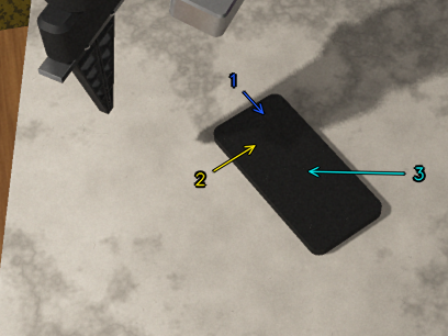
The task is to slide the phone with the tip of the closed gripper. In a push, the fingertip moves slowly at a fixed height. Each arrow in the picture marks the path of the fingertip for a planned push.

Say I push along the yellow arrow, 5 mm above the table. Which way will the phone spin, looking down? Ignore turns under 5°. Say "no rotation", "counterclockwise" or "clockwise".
clockwise
